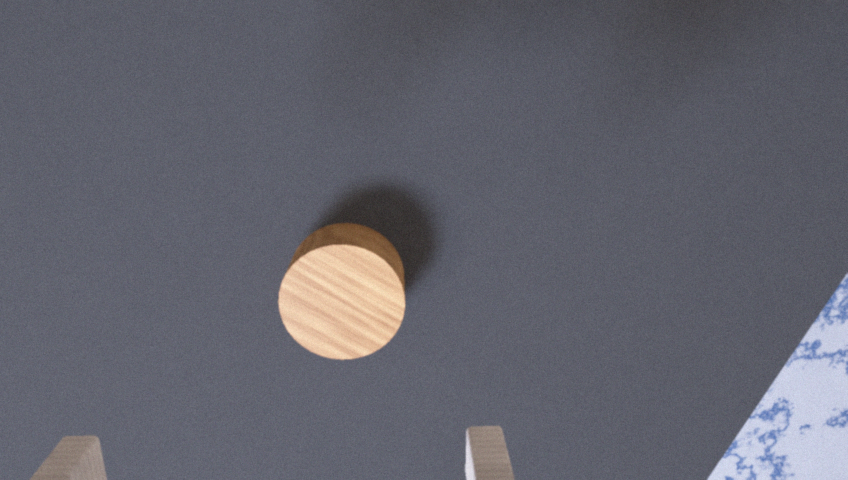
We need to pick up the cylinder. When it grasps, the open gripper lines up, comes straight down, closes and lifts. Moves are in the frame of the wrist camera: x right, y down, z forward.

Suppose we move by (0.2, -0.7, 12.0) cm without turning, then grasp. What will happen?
It slips out as the fingers close.
